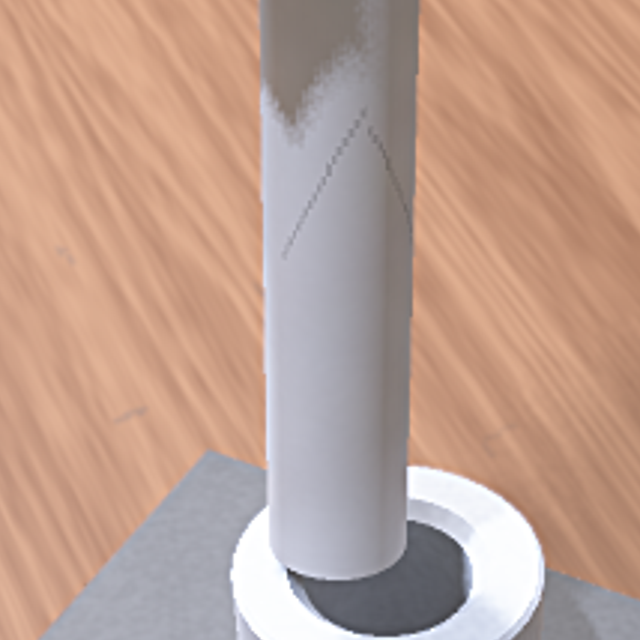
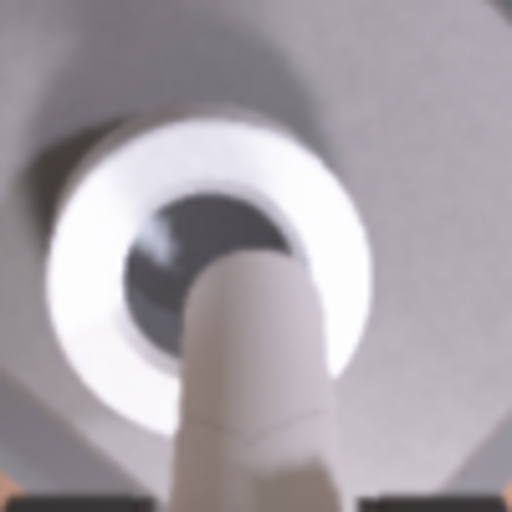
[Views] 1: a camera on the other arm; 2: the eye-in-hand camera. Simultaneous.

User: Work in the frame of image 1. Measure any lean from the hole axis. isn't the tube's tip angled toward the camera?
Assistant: yes

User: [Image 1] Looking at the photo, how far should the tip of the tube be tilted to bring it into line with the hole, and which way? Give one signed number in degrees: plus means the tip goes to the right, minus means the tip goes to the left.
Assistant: 2°

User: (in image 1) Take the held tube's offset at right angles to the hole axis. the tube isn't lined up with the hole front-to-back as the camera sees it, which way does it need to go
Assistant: forward, toward the camera

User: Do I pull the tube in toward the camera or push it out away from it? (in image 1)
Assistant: Pull it in toward the camera, 1.5 mm.

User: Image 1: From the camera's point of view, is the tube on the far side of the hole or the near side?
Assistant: The far side

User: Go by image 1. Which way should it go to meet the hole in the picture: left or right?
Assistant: Right
